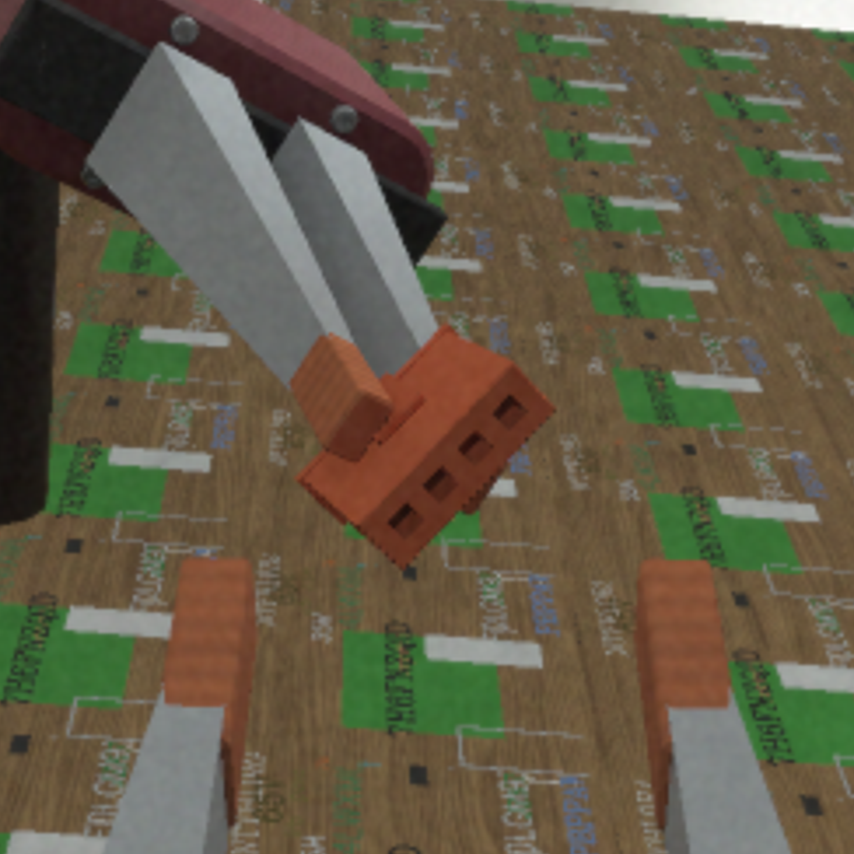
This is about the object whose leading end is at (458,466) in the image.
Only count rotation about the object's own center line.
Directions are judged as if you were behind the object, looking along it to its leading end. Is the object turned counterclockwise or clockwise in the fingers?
counterclockwise
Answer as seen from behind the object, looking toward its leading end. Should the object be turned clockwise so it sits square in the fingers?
yes
